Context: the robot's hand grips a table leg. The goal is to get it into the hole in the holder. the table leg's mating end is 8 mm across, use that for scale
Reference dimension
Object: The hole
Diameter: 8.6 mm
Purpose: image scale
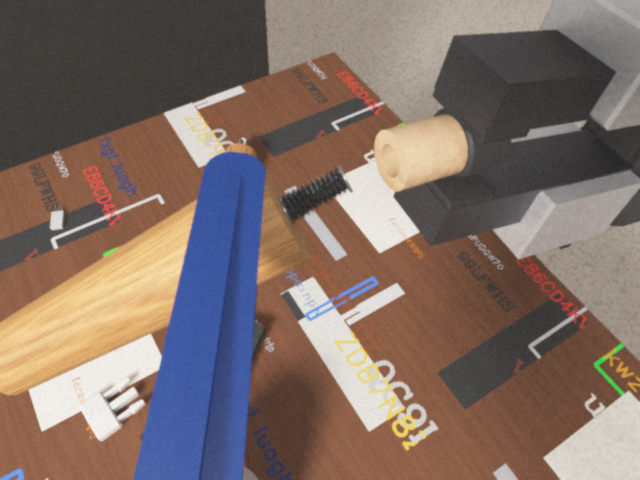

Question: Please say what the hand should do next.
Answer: Swing the table leg's back end 12.4° up in the image and 21.4° towards the camera, pivoting on its leading end. Move the table leg 1.0 mm up in the image and 1.0 mm away from the camera. Then slide it straight in.
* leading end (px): (346, 177)
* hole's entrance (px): (390, 161)
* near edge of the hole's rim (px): (398, 158)
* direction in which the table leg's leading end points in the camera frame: [0.88, -0.47, -0.06]
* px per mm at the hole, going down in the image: 4.0
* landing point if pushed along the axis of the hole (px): (392, 164)
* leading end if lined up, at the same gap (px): (343, 174)
